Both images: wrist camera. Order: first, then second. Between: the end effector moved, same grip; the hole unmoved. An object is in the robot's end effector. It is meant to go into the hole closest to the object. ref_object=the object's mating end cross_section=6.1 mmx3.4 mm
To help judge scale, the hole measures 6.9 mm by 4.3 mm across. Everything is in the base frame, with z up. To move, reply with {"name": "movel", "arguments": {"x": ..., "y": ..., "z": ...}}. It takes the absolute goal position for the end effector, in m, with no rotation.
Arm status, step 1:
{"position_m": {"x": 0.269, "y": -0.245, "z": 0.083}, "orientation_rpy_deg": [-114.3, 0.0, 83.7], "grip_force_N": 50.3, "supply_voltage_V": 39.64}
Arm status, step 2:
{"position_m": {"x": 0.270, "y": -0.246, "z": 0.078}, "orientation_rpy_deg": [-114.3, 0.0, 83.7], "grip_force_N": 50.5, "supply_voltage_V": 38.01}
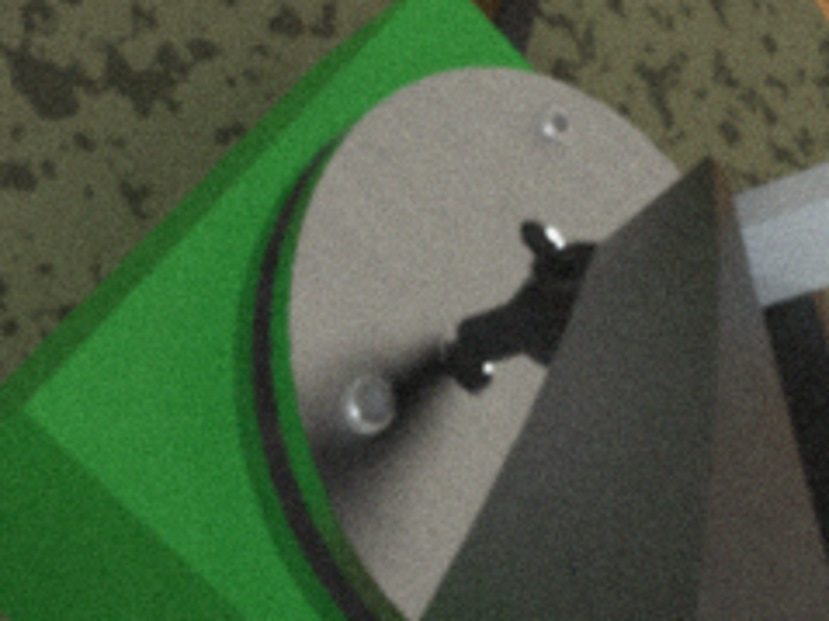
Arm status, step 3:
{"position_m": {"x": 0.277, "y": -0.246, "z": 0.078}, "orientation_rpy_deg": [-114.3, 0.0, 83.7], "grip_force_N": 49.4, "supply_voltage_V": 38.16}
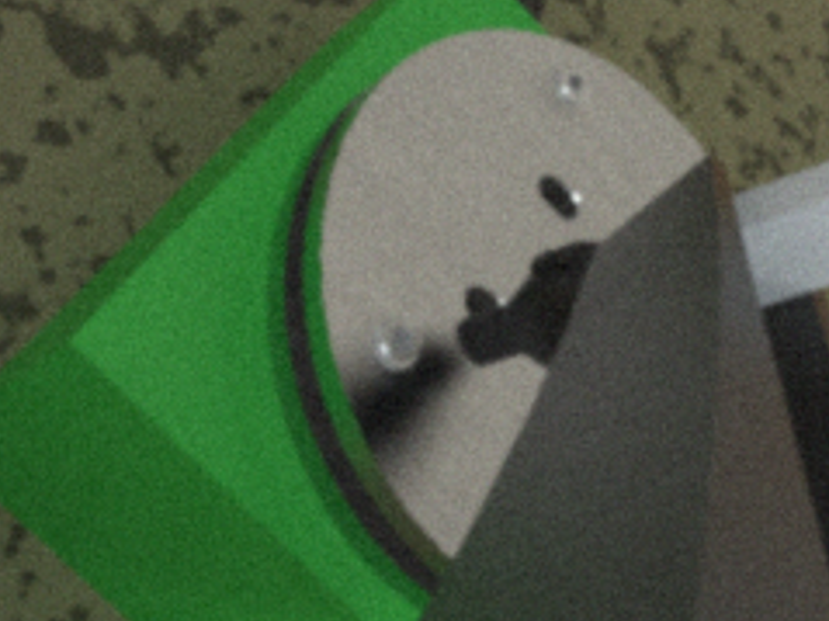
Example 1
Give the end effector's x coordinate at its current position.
0.277 m
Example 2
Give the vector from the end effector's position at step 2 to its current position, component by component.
{"x": 0.007, "y": 0.000, "z": 0.000}
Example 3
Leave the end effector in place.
{"name": "movel", "arguments": {"x": 0.277, "y": -0.246, "z": 0.078}}
